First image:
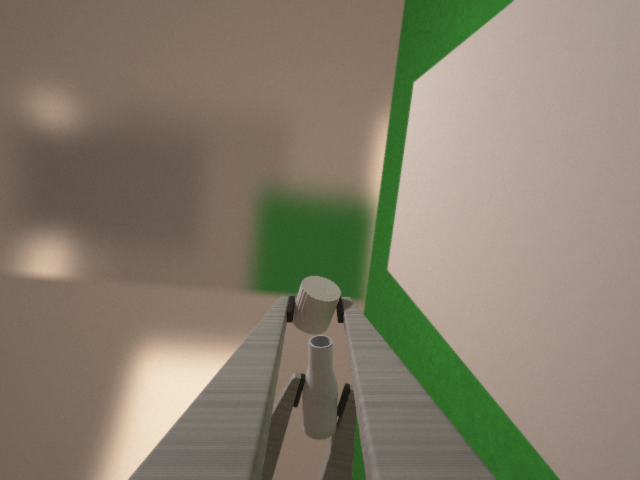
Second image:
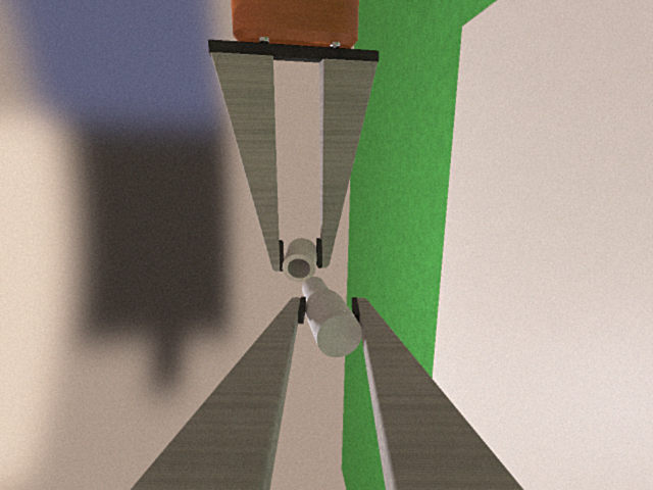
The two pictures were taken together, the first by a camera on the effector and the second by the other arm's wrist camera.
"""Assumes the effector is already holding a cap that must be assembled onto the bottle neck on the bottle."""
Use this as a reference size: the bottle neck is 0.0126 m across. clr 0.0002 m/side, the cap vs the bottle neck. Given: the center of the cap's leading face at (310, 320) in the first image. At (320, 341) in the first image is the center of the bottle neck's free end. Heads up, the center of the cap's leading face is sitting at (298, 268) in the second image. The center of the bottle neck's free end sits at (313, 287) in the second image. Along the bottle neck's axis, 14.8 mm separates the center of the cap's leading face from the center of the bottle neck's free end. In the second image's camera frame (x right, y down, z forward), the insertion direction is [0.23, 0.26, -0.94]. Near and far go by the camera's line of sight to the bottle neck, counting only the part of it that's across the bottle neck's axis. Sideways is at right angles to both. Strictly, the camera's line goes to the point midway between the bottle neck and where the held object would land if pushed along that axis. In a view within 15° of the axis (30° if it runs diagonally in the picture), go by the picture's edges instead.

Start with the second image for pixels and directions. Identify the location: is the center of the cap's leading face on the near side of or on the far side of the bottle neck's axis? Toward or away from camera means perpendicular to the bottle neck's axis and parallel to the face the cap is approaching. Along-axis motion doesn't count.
near side
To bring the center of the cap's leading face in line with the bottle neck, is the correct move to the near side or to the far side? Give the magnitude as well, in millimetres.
far side, 7.7 mm
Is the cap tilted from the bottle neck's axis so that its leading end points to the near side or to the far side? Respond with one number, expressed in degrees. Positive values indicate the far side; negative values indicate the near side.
5
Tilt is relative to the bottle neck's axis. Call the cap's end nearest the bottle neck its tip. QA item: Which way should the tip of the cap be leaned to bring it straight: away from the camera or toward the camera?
The tip should be leaned 5° toward the camera.
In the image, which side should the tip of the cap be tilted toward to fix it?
Right
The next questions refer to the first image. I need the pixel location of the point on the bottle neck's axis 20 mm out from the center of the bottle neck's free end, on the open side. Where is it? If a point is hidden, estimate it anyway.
(321, 305)
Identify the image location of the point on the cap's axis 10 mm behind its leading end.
(315, 304)
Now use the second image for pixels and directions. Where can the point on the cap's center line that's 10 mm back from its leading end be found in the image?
(300, 259)
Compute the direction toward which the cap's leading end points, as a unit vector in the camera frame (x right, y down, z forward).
[-0.04, 0.47, -0.88]
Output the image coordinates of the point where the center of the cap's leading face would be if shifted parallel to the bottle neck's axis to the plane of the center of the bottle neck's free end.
(303, 277)
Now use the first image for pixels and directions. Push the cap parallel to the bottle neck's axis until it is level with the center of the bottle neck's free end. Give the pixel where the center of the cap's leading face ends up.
(309, 347)
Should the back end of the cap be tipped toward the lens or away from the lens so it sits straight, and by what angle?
Away from the lens, 13°
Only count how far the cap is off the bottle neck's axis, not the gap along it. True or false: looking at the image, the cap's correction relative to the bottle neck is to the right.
True
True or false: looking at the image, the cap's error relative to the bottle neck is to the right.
False
